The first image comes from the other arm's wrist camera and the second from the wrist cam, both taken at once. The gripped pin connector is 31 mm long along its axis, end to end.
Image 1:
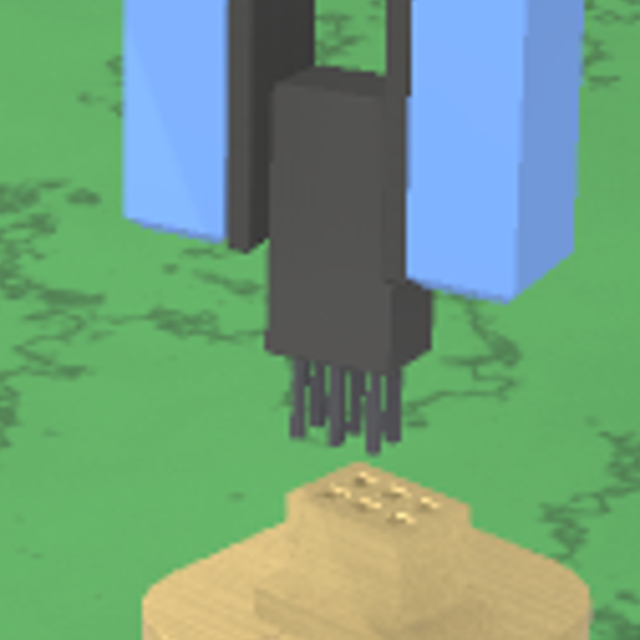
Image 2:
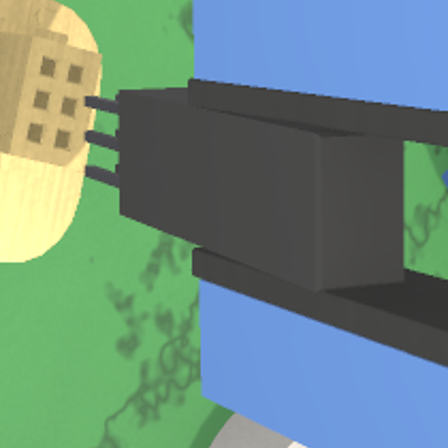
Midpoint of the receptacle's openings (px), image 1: (378, 499)
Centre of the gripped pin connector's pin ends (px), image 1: (345, 439)
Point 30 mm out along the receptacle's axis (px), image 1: (386, 168)
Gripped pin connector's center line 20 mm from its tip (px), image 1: (353, 211)
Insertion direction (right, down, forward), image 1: [0.03, 0.92, 0.40]
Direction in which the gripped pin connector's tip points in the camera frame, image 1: [0.00, 0.95, 0.32]
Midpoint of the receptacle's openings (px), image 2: (56, 103)
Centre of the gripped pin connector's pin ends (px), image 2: (104, 134)
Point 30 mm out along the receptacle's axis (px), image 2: (299, 149)
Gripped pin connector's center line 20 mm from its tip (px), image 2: (251, 177)
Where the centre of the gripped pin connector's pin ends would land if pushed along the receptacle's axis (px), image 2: (68, 127)
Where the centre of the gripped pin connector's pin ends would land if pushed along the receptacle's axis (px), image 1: (343, 499)
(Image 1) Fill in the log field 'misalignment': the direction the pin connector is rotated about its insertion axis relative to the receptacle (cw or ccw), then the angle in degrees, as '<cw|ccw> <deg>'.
ccw 14.7
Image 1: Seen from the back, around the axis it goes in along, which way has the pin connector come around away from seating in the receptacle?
Counterclockwise
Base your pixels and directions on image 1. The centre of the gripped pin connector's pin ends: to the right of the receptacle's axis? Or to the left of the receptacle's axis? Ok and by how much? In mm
2.9 mm left
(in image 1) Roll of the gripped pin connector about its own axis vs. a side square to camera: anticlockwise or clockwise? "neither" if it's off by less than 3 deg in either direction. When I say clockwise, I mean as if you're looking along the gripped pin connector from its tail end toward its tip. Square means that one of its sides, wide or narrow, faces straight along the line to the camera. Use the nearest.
Clockwise
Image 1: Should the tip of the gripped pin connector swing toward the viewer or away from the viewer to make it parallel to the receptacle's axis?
Away
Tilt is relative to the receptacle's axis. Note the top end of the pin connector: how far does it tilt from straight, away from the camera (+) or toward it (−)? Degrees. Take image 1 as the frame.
4.9°
